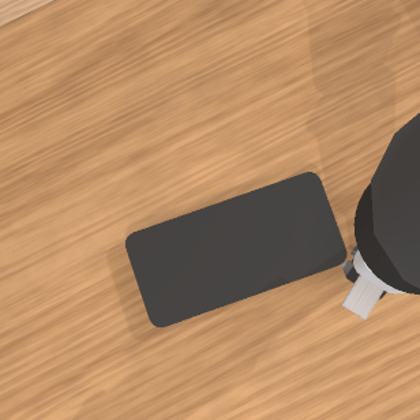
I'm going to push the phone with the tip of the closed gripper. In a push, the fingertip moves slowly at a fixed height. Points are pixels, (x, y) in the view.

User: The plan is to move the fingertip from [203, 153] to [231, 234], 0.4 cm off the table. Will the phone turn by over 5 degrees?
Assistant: No.
